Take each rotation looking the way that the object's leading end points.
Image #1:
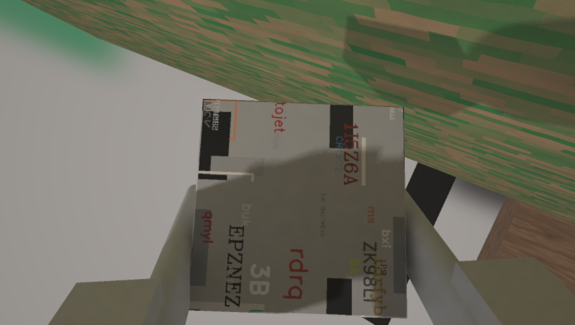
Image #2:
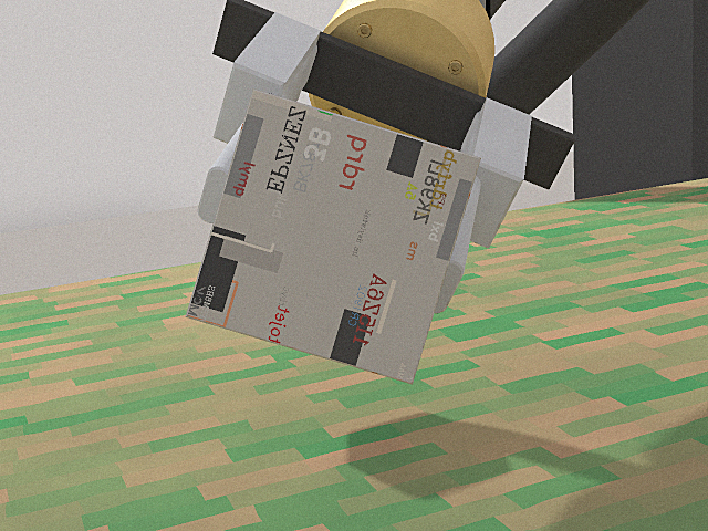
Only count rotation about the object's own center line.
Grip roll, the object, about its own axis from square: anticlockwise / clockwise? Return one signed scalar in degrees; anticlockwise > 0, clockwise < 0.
-5
